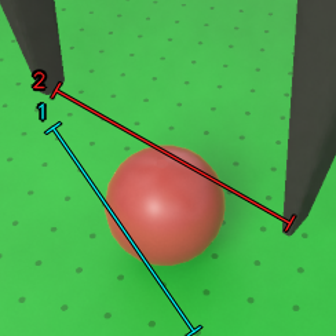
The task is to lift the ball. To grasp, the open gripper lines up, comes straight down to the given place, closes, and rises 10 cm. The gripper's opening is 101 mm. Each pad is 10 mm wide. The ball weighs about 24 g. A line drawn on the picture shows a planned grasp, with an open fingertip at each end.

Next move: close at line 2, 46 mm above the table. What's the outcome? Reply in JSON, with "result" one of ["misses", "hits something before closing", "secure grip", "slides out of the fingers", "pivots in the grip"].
{"result": "misses"}
